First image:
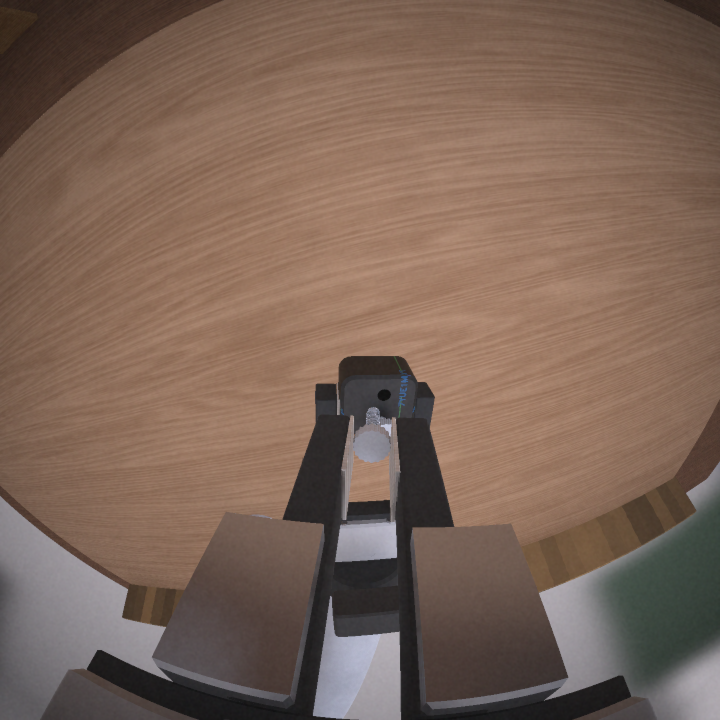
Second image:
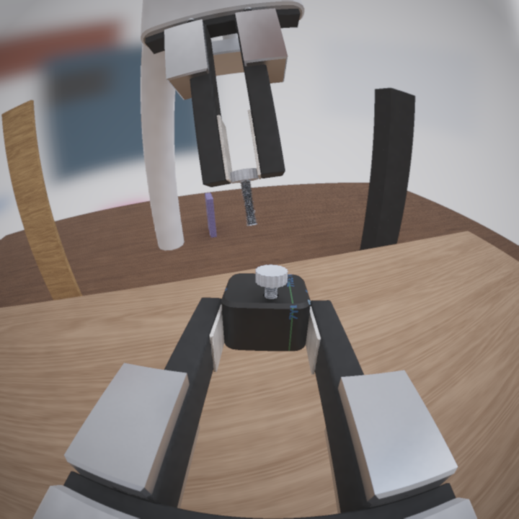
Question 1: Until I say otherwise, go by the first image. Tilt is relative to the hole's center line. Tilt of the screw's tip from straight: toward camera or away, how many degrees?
Away, 9°
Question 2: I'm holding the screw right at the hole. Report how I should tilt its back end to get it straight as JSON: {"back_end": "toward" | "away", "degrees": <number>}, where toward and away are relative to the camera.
{"back_end": "away", "degrees": 9}
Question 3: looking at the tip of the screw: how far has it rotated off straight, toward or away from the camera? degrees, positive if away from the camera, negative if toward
+9°
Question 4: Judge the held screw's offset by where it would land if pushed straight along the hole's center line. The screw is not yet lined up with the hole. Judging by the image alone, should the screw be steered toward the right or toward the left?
Toward the right
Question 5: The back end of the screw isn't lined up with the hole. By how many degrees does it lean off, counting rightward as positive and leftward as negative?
-7°
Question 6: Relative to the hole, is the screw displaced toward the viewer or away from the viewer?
Toward the viewer
